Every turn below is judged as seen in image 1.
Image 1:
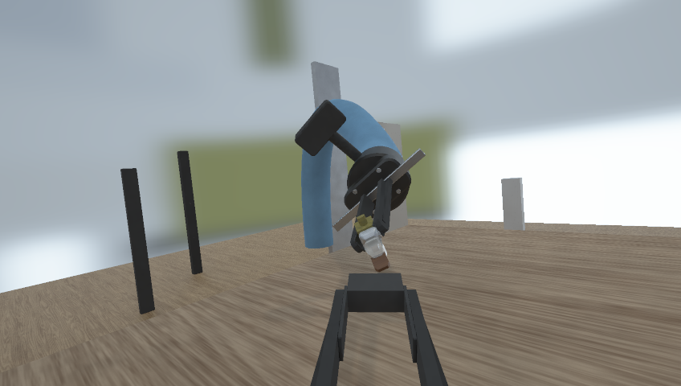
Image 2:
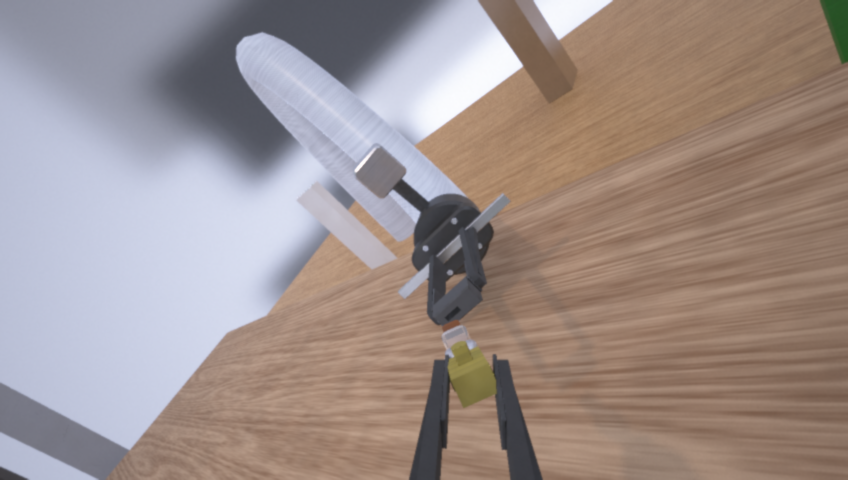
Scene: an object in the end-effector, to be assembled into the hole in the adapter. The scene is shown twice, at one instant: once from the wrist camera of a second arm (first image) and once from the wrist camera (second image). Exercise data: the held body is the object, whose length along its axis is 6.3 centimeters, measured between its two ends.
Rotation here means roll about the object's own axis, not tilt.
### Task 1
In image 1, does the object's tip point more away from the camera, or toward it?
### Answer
toward

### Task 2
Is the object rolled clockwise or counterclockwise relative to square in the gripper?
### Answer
clockwise
